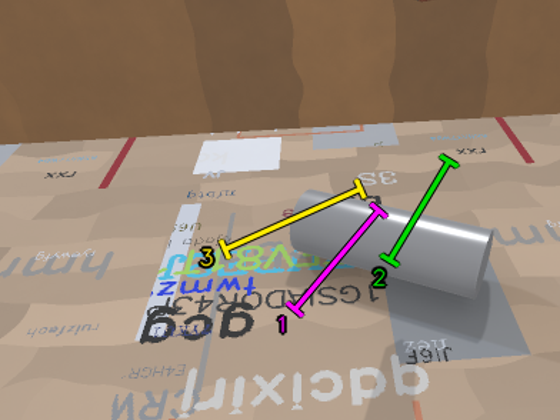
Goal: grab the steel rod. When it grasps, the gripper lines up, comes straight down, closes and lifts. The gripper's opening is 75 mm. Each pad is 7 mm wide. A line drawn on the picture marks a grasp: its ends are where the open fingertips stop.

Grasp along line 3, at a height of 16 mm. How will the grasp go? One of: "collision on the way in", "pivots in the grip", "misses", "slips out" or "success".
slips out
